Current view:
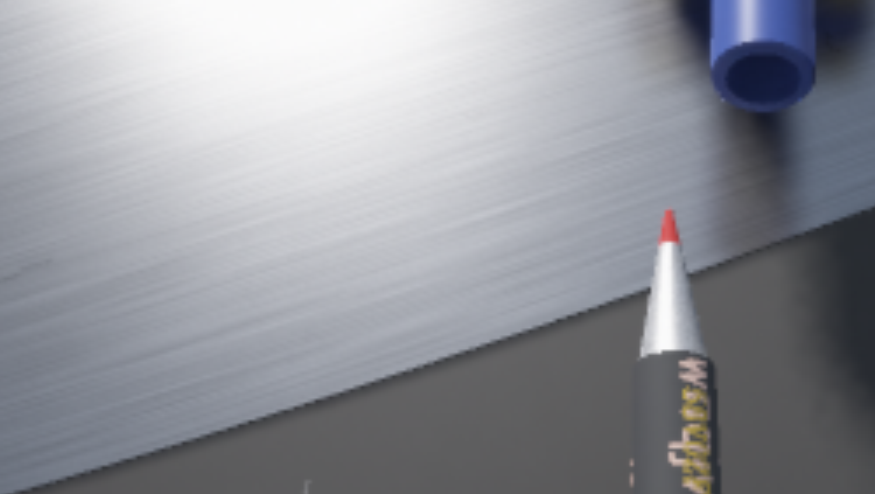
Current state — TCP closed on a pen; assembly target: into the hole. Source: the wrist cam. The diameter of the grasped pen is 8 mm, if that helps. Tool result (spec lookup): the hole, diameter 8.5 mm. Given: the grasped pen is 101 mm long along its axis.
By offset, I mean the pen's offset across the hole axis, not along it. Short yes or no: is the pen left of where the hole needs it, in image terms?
Yes
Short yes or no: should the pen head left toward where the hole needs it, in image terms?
No
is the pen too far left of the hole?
yes
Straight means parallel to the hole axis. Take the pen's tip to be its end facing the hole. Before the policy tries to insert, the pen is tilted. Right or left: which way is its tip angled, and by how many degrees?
Left, 4 degrees
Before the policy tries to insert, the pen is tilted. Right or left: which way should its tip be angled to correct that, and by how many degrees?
Right, 4 degrees
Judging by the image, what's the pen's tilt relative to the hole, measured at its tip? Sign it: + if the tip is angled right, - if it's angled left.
-4°
